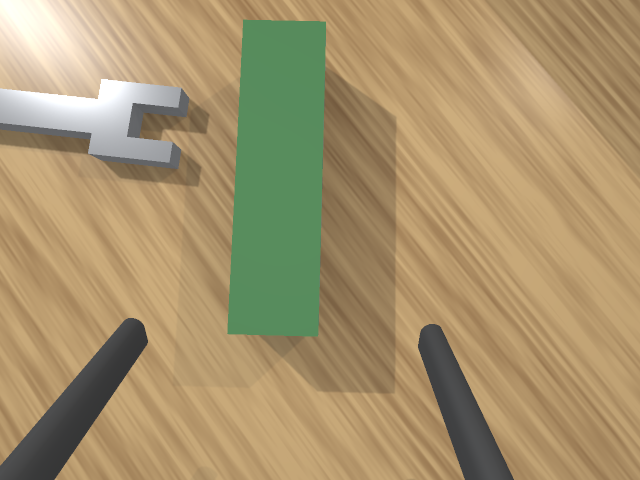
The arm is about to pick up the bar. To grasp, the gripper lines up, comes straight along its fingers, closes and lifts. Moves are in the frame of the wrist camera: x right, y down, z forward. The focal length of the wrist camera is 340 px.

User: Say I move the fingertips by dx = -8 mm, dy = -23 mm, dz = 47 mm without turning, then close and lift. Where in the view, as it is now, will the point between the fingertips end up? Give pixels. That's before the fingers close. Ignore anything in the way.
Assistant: (275, 244)

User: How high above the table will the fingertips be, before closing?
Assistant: 33 mm

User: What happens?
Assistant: It slips out as the fingers close.
